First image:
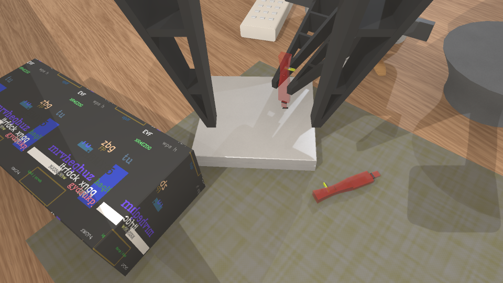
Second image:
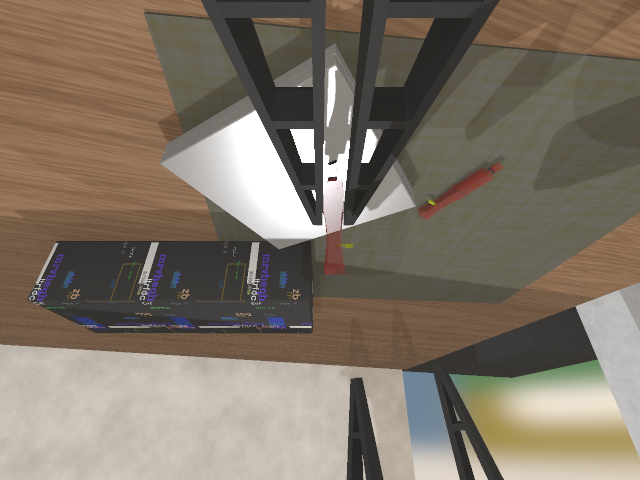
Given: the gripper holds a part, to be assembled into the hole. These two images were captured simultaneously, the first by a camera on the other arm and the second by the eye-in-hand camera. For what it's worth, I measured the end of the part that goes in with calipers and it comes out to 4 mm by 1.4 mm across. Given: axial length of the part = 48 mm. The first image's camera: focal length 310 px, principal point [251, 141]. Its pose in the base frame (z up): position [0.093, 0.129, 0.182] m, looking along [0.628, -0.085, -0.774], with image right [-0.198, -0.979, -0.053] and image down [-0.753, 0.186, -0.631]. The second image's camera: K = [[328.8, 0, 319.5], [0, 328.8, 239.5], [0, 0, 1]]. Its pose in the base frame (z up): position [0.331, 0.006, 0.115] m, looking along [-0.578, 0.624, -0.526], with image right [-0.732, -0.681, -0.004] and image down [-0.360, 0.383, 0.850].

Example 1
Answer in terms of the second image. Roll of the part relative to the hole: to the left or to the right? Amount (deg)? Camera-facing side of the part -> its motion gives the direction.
Hard to tell from this view: probably between 2° right and 37° right. A closer look or another angle would help.
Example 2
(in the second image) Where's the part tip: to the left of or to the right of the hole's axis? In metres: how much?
0.0001 m left
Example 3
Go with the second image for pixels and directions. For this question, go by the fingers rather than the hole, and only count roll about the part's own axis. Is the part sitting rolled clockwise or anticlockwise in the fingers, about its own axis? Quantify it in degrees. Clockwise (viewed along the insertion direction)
Can't tell exactly from this view: probably between 7° clockwise and 28° anticlockwise. A closer look or another angle would help.
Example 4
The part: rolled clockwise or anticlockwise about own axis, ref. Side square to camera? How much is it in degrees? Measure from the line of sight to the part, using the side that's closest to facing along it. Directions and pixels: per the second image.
Unclear from this view: somewhere between 25° clockwise and 10° anticlockwise. I'd look again from closer, or from another side.
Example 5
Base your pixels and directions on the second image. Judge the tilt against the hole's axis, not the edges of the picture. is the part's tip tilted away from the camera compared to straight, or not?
no
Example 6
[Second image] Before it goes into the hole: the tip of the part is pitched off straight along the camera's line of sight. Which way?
Toward the lens
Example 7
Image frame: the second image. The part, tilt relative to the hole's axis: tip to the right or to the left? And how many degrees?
0°
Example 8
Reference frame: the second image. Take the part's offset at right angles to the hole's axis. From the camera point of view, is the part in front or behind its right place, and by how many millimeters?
Behind, 1.7 mm
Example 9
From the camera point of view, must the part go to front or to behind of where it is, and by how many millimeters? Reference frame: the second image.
To front, 1.7 mm
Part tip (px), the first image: [284, 106]
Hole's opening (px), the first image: [285, 107]
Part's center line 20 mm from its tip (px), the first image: [284, 87]
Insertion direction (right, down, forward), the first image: [0.05, 0.63, 0.77]
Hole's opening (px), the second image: [332, 162]
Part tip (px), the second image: [332, 170]
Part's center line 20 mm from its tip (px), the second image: [333, 208]
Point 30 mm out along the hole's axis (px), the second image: [333, 219]
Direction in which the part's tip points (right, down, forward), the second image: [0.00, -0.87, 0.49]
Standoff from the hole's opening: 0.0027 m
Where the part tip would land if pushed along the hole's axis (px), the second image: [332, 165]
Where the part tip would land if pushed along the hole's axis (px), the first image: [284, 109]
